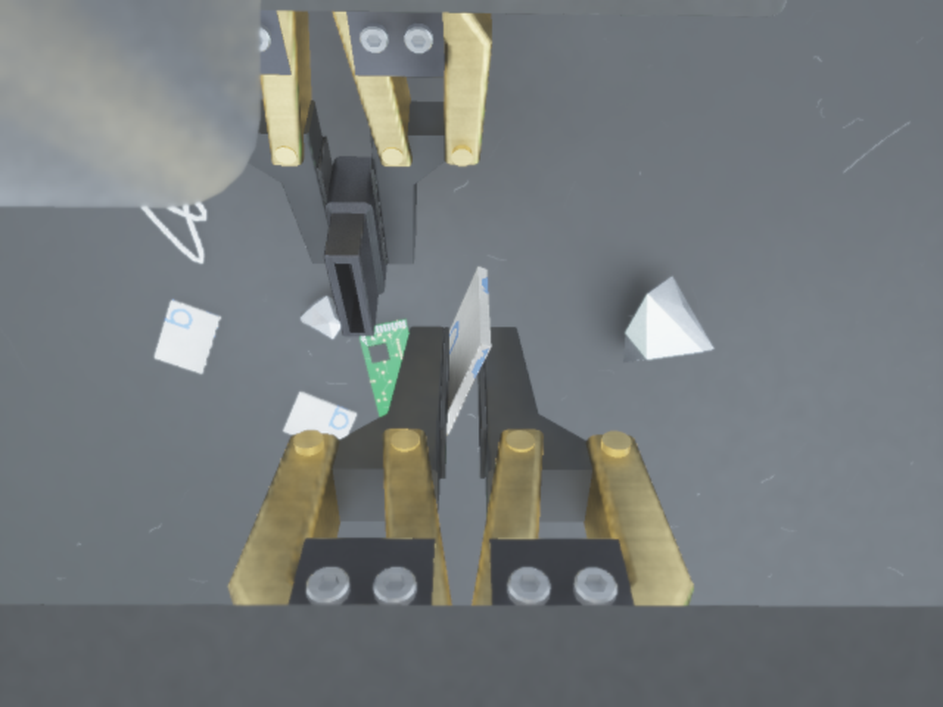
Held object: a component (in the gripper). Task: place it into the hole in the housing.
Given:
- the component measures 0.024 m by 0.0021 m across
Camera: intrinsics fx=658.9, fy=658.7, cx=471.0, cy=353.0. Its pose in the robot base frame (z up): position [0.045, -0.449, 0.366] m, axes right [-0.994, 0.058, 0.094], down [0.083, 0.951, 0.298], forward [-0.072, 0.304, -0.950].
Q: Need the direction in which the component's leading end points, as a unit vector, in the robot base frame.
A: [-0.10, -0.28, -0.95]
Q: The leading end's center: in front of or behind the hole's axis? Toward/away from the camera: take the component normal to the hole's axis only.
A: in front
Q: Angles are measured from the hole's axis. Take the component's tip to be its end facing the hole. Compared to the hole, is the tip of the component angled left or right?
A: Right.
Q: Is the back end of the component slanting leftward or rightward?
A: It slants leftward.
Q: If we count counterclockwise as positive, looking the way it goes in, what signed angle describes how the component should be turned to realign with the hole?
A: 21°
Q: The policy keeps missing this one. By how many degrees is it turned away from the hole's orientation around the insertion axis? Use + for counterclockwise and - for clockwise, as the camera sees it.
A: -21°
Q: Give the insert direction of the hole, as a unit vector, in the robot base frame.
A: [-0.11, -0.60, -0.79]
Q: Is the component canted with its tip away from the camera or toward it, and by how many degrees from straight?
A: Tip away from the camera, 21°
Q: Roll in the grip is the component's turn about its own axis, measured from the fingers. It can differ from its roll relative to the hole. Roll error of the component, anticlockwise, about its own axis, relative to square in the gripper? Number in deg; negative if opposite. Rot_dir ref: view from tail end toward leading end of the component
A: -21
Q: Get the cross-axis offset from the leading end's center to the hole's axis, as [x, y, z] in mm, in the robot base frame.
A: [26.8, -0.6, -3.2]
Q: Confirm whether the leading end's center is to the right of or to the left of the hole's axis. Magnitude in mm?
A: 26.6 mm right
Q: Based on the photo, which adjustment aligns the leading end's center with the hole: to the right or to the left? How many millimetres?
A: 26.6 mm left
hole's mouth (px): (350, 300)
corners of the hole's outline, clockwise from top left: (334, 263), (351, 263), (365, 332), (349, 332)
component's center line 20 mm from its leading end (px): (462, 358)
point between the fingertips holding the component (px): (463, 350)
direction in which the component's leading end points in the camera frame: [-0.01, -0.56, 0.83]
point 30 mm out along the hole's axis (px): (336, 408)
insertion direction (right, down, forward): [0.00, -0.82, 0.58]
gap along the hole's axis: 4.1 mm
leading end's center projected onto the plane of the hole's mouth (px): (463, 297)
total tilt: 21 degrees
